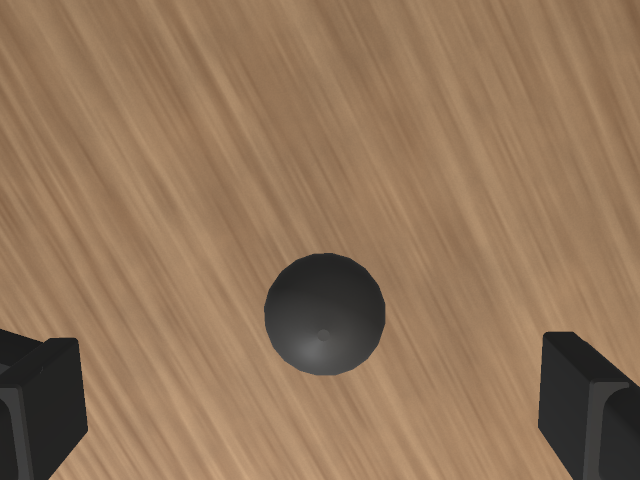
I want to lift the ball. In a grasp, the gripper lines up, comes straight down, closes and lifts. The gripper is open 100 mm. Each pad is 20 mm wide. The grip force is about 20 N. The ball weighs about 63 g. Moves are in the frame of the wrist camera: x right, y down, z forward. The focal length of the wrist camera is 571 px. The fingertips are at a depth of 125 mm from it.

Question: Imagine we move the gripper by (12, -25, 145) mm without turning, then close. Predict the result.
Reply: A finger catches its edge, and pushes it aside.

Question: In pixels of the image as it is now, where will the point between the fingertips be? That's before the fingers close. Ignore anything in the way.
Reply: (339, 254)

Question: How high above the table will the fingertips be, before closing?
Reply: 29 mm
